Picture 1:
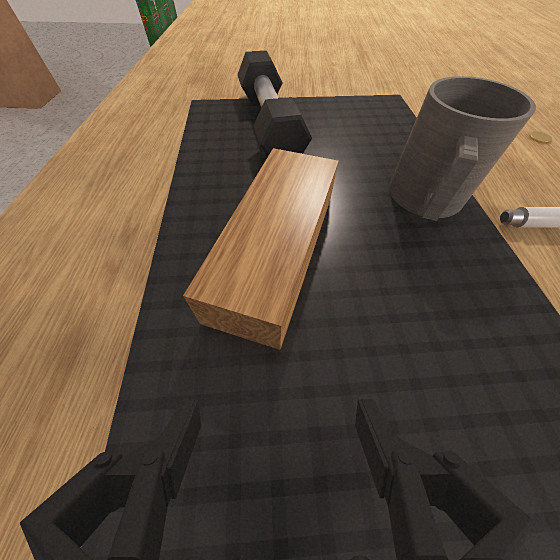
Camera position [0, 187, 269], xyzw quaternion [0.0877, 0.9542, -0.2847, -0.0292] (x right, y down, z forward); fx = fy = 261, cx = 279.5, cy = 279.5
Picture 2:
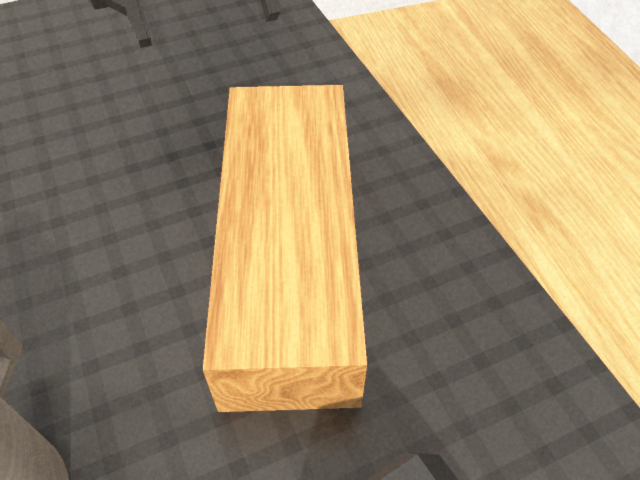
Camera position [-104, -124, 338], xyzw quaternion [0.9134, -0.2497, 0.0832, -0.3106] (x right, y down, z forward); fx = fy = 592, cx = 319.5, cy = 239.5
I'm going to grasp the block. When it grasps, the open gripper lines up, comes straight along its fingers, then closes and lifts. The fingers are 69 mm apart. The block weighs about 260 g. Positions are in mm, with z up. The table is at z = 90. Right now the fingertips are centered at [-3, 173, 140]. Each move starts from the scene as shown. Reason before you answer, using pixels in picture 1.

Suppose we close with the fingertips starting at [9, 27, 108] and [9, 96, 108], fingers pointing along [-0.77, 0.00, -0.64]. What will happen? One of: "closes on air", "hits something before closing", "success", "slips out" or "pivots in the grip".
Open fingertips: [232, 229] and [240, 301]
Their height above the table: 18 mm
Way in: a finger hits the block at [183, 296].
Answer: hits something before closing

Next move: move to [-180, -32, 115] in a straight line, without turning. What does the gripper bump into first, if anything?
Path of the gripper's tip: [278, 412] to [413, 158]
Height above the table: 50 mm to 25 mm
After 58 mm, a finger hits the block at [268, 321].
Answer: The block
